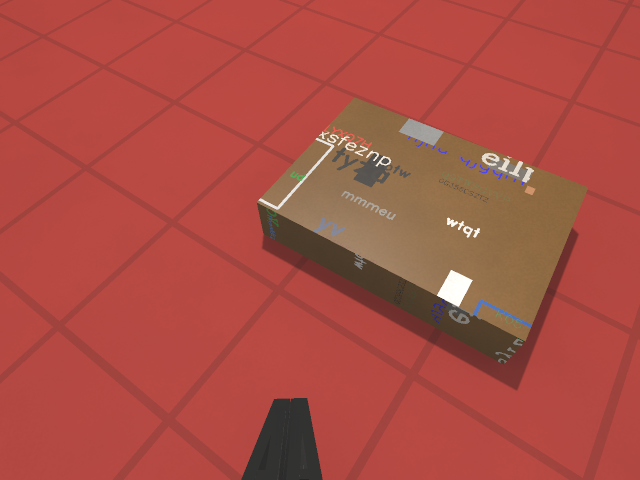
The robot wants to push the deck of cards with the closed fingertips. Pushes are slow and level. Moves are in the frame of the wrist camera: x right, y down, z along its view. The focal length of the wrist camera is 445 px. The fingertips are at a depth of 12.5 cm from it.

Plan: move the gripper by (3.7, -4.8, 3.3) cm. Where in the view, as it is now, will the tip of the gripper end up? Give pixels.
(401, 238)

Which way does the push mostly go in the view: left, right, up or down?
up

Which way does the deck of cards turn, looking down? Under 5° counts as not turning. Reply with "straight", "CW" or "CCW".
straight

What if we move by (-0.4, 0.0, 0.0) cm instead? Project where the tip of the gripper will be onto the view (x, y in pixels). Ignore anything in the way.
(277, 410)

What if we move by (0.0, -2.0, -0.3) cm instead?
(290, 341)
